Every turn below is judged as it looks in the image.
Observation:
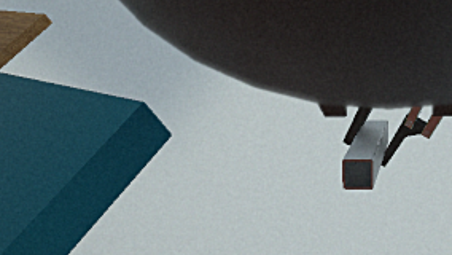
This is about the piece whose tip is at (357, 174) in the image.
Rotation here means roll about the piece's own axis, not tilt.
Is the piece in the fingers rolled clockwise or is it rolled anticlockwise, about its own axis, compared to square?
anticlockwise
